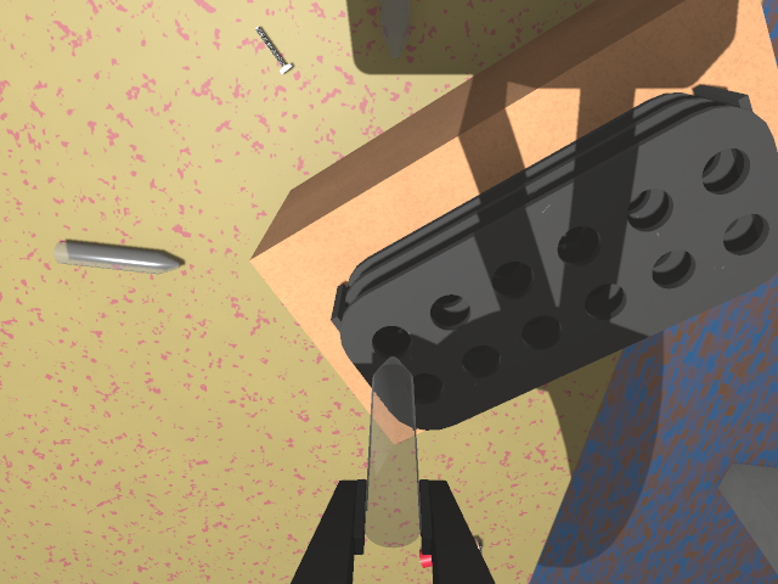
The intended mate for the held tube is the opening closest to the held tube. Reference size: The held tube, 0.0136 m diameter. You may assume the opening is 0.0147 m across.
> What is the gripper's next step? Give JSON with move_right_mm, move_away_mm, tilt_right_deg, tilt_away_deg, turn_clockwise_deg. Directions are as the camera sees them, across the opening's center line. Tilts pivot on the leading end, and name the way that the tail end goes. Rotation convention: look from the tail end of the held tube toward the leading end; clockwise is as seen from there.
{"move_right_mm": -0.4, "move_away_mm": 0.2, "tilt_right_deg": 0, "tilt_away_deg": 0, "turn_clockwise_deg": 0}
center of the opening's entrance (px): [391, 342]
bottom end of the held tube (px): [392, 360]
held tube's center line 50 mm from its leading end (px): [392, 464]
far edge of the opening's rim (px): [391, 359]
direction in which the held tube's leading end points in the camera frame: [0.00, -0.46, 0.89]
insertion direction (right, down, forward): [0.00, -0.46, 0.89]
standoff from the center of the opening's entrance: 11.9 mm
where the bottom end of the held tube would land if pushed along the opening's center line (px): [392, 342]
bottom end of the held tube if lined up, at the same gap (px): [391, 361]
